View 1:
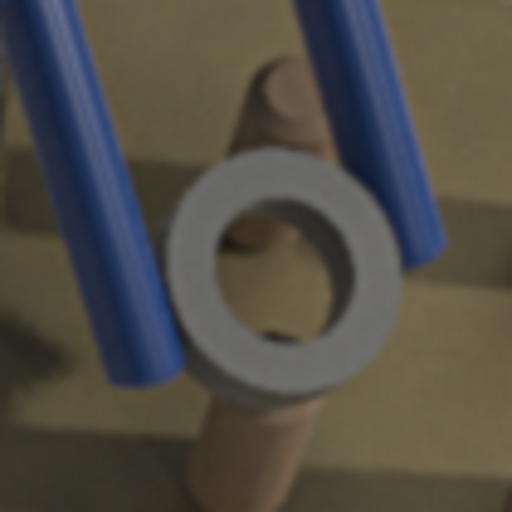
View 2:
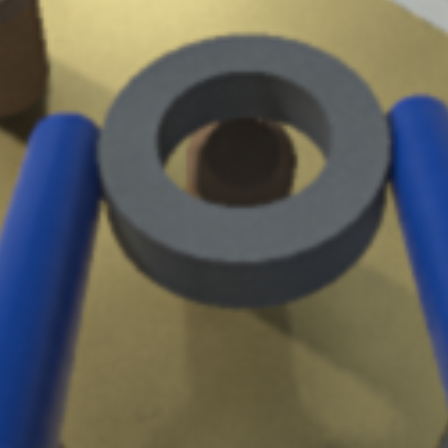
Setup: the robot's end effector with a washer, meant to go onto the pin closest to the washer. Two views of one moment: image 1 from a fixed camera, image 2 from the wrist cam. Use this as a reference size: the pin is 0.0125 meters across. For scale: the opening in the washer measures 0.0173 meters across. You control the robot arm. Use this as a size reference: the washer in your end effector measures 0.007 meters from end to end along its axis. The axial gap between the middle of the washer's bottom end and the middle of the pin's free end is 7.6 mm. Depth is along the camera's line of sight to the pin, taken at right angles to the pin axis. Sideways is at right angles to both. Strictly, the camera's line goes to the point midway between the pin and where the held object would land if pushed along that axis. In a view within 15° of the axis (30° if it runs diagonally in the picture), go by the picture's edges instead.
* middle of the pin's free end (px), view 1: [277, 369]
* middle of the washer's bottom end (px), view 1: [260, 289]
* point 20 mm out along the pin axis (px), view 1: [311, 277]
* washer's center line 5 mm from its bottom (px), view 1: [278, 276]
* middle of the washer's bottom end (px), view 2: [245, 183]
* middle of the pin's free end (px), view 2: [242, 151]
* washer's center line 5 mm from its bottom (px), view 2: [244, 148]
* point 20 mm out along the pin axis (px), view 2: [252, 63]
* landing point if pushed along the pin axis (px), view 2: [242, 212]
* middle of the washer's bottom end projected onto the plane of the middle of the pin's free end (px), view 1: [248, 324]
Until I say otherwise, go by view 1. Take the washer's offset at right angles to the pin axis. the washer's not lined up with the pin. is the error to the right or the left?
to the left
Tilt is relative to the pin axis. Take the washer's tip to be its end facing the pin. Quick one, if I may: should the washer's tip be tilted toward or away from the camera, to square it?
Toward
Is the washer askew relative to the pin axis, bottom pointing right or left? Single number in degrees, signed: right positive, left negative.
-16
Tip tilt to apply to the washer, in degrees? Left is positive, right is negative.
-16°
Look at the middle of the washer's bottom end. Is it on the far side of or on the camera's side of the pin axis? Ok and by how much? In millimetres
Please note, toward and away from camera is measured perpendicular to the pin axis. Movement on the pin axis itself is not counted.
far side, 4.6 mm
